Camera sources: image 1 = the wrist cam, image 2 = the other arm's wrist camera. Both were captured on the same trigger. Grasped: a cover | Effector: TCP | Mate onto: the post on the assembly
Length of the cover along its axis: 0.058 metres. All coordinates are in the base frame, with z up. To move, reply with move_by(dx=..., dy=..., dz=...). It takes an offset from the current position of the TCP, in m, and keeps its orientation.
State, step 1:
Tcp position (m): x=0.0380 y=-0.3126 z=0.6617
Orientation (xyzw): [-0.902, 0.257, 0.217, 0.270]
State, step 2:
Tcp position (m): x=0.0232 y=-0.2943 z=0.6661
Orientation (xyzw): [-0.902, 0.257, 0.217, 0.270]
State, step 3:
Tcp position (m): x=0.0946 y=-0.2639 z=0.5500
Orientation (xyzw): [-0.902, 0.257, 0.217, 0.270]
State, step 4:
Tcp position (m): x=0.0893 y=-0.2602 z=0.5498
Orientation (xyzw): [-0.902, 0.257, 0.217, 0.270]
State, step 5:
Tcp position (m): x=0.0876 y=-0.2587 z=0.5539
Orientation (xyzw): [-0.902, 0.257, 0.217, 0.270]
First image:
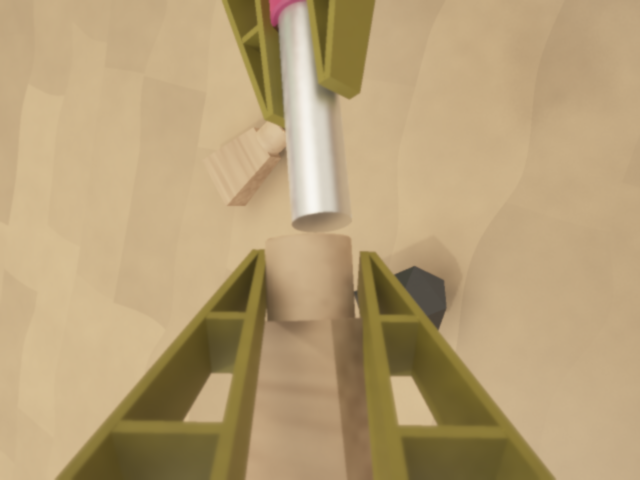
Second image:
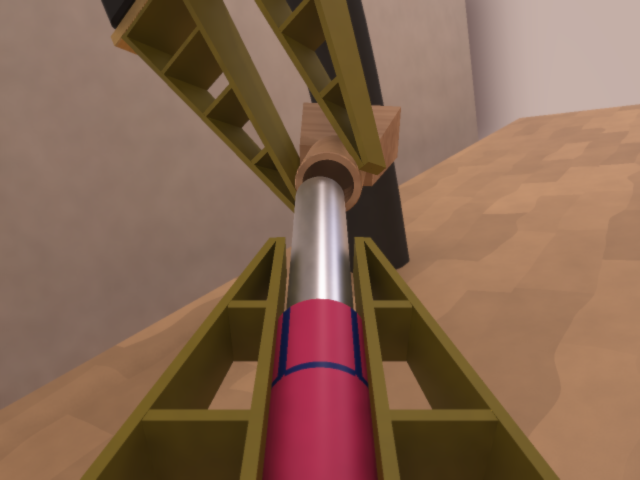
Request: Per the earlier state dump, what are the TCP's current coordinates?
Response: x=0.0876 y=-0.2587 z=0.5539
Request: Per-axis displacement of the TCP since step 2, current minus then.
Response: x=0.0644 y=0.0356 z=-0.1122
